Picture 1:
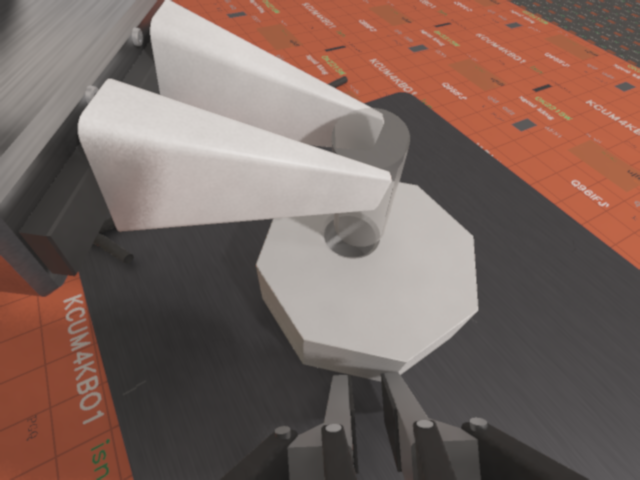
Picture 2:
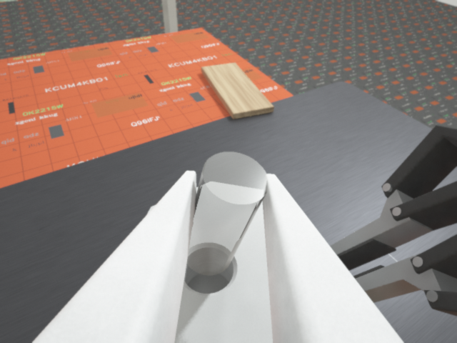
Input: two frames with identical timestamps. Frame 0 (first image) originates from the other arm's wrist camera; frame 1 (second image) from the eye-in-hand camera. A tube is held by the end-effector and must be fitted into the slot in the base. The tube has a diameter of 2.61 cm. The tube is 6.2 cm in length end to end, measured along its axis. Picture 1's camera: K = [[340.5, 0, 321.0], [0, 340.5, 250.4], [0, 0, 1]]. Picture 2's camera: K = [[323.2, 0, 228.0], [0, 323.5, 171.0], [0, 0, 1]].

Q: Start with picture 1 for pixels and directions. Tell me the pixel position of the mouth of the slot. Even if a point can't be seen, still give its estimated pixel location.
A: [350, 233]
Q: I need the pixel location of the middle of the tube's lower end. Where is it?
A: [360, 223]
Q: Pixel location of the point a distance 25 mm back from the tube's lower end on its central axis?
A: [363, 196]
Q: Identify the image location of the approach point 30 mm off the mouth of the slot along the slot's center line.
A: [358, 192]
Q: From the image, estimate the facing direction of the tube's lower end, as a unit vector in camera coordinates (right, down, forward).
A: [0.05, 0.40, 0.92]
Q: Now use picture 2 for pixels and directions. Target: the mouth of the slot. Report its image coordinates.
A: [207, 267]
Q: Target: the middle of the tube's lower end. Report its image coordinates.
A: [207, 252]
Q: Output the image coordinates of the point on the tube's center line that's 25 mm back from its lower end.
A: [217, 226]
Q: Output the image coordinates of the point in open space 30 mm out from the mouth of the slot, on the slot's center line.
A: [207, 232]
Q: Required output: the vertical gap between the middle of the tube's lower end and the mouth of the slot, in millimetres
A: 8.0
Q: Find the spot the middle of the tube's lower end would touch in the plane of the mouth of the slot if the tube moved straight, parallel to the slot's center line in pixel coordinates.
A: [207, 260]
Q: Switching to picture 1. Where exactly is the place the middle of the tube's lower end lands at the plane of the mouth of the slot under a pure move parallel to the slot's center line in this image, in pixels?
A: [357, 233]
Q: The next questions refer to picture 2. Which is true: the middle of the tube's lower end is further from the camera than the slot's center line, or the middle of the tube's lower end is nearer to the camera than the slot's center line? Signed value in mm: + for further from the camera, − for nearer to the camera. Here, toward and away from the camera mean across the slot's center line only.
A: 4.0
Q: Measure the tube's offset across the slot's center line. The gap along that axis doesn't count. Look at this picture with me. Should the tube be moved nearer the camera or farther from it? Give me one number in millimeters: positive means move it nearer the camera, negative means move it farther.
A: +4.0 mm
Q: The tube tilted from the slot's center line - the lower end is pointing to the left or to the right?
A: left
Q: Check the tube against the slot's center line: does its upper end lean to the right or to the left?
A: right
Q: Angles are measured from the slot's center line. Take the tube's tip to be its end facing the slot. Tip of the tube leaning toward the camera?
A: No
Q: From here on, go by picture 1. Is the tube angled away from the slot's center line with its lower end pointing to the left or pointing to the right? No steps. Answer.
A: right
